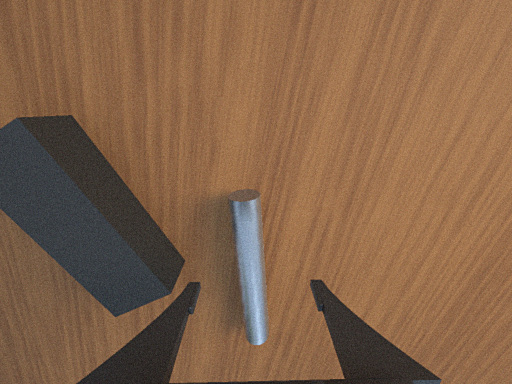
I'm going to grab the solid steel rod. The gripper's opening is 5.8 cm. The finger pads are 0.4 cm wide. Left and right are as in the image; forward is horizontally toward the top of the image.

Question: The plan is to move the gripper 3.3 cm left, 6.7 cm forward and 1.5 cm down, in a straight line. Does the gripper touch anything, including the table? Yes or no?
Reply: No

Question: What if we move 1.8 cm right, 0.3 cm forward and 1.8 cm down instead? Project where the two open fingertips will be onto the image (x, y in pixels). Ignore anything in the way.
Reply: (236, 257) and (331, 255)

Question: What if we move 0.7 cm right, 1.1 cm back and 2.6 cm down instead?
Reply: (221, 266) and (309, 265)

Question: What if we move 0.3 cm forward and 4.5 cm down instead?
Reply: (214, 233) and (295, 231)

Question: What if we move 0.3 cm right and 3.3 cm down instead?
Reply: (216, 246) and (302, 245)

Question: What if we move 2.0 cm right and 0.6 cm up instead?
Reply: (238, 292) and (352, 290)
